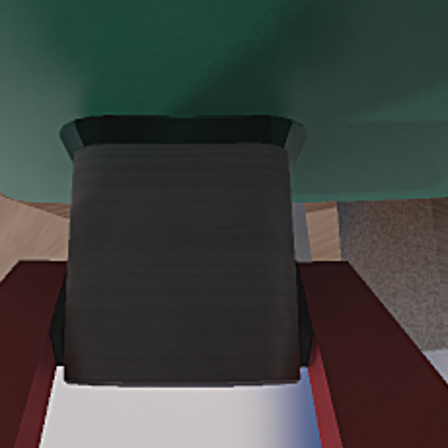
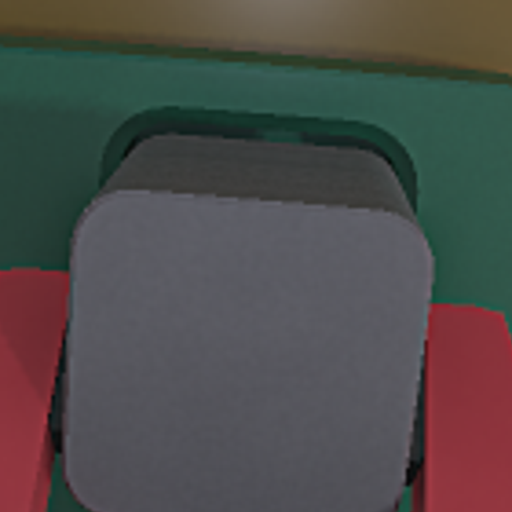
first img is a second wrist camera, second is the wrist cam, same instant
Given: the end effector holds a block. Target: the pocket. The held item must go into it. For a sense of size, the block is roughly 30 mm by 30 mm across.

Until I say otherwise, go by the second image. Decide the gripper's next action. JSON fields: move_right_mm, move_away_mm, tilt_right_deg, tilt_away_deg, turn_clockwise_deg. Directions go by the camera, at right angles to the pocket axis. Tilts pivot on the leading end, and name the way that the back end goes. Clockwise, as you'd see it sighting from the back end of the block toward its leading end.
{"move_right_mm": -0.3, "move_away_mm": 0.0, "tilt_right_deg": 0, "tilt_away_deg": 0, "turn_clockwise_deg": 0}
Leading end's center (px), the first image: (182, 178)
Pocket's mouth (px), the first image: (184, 162)
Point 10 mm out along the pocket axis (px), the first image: (183, 225)
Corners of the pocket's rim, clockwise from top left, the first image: (66, 121), (298, 120), (272, 192), (98, 192)
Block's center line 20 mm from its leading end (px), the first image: (182, 308)
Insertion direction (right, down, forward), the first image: [0.00, -0.90, 0.45]
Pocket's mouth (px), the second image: (251, 270)
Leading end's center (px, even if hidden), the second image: (253, 276)
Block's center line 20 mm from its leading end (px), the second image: (246, 333)
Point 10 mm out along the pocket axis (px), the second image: (248, 295)
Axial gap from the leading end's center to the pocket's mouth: 2.5 mm
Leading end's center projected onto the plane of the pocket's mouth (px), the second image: (253, 270)
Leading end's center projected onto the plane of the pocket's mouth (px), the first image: (182, 162)
